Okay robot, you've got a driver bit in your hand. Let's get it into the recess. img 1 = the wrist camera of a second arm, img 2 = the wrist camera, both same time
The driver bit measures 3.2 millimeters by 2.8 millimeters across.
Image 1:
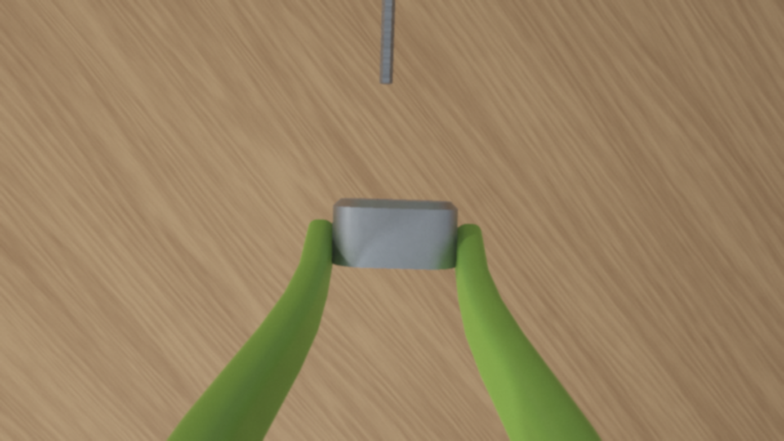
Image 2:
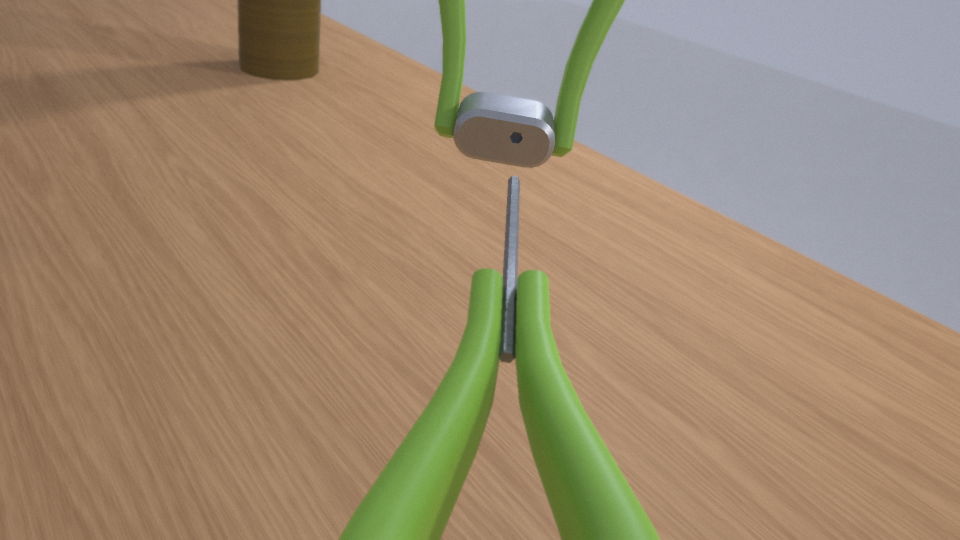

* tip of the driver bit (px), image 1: [386, 83]
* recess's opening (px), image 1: [381, 199]
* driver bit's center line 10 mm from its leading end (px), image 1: [387, 41]
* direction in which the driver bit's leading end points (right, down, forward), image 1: [-0.03, 1.00, 0.07]
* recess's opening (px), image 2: [516, 137]
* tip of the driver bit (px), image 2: [514, 180]
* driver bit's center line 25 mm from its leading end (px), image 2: [512, 227]
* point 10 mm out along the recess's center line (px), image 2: [515, 151]
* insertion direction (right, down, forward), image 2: [0.05, -0.56, 0.83]
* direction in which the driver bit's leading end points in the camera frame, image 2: [0.06, -0.56, 0.83]
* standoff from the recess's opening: 28.2 mm
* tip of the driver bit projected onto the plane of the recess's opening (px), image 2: [515, 137]
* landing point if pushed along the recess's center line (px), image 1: [382, 199]
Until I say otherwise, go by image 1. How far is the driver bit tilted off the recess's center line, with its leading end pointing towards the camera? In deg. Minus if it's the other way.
0
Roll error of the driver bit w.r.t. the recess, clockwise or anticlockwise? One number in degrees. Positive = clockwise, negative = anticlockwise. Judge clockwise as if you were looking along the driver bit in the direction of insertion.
0
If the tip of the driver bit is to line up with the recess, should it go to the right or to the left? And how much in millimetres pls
0.2 mm left
